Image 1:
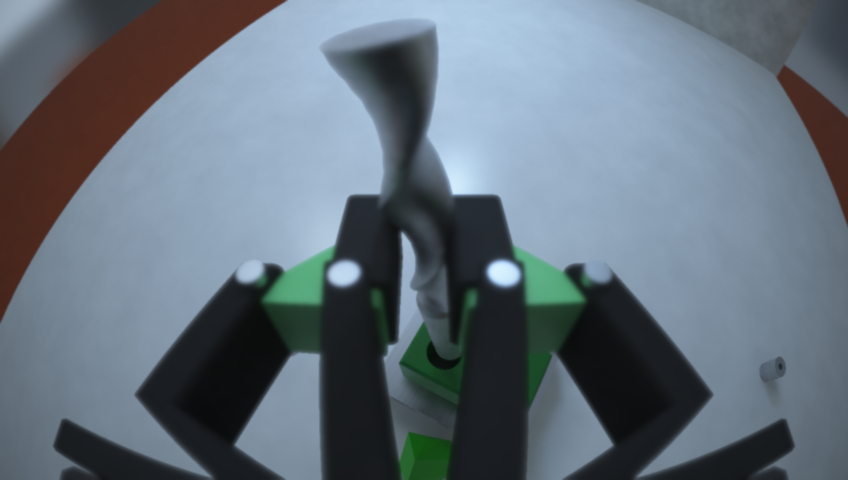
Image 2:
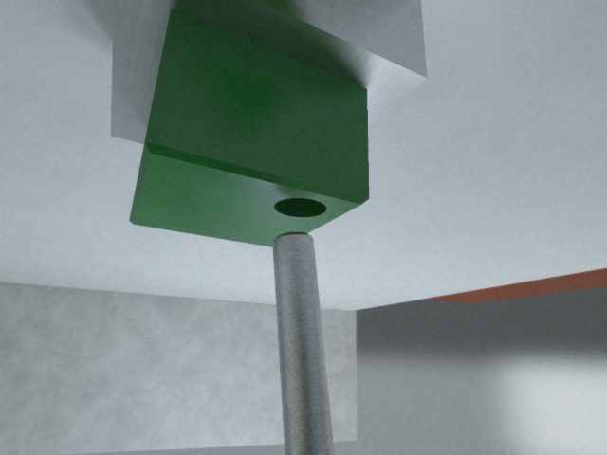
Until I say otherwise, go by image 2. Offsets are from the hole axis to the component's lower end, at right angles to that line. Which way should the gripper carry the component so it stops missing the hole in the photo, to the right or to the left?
It should carry it to the right.
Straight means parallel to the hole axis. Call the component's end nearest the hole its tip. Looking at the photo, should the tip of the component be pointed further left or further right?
It should be pointed further right.
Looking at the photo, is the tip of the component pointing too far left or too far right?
It's pointing too far left.
